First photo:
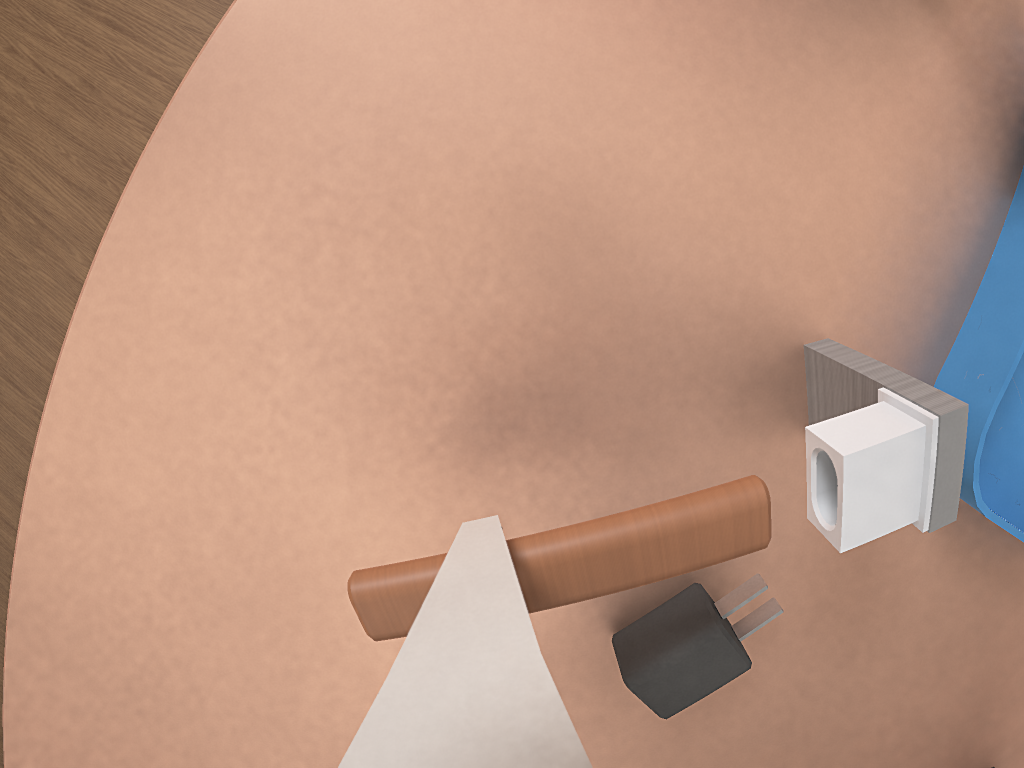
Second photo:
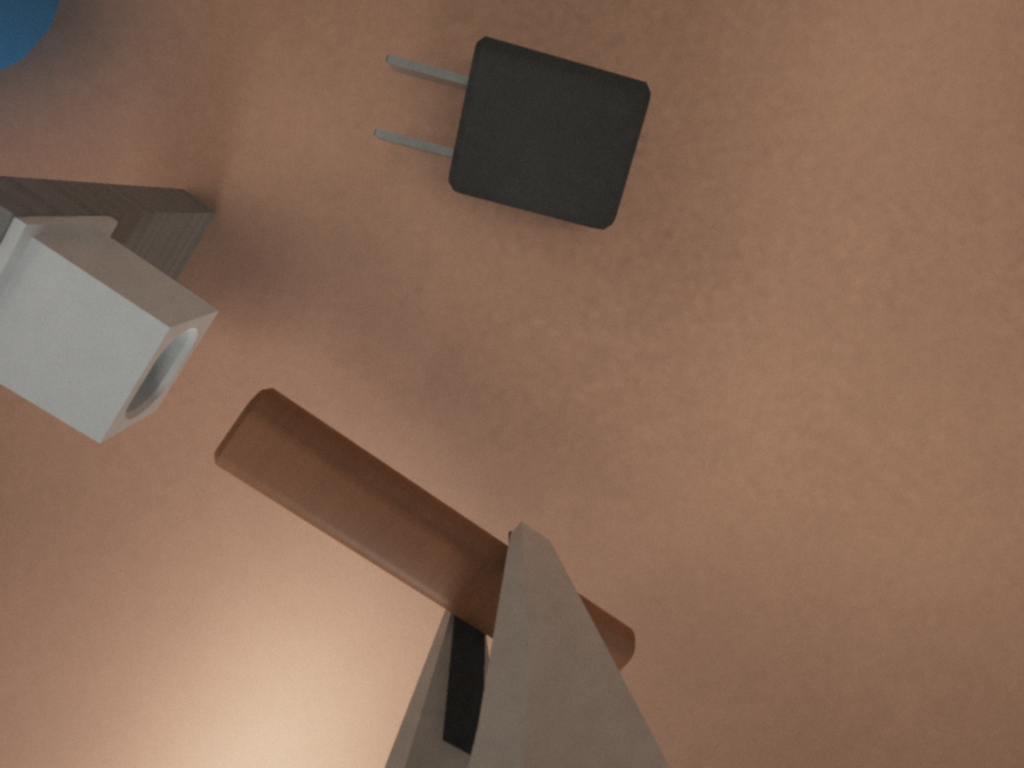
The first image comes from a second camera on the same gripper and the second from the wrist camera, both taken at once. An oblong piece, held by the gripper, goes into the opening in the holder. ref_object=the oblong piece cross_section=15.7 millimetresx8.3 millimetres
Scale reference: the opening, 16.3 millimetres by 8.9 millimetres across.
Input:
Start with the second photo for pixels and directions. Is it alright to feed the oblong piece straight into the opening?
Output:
Yes. It's lined up and straight, so push it straight in.
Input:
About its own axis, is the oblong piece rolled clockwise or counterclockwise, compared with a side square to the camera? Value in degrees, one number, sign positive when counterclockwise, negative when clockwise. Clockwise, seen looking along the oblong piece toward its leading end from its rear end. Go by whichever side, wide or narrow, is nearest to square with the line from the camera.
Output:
31
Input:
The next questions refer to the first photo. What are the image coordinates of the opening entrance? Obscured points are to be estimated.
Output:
(823, 490)
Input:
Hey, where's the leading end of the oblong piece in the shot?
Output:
(764, 510)
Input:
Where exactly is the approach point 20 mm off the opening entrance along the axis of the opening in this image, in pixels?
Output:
(733, 520)
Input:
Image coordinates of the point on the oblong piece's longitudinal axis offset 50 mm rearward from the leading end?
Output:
(507, 579)
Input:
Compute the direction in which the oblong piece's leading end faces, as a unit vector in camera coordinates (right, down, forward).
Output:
[0.97, -0.24, -0.02]
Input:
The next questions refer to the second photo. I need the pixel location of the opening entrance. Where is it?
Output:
(162, 373)
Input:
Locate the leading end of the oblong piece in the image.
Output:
(238, 422)
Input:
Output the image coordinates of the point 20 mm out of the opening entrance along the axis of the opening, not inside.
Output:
(274, 445)
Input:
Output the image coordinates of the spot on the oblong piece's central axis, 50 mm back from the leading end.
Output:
(487, 583)
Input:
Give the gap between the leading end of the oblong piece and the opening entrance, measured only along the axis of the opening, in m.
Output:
0.0134 m
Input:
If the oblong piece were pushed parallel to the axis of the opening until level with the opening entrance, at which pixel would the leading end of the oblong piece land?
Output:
(162, 373)
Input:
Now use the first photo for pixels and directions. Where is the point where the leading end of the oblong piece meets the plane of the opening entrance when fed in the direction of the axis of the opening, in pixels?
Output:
(823, 490)
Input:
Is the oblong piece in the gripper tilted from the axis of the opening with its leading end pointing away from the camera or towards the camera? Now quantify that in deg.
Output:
0°
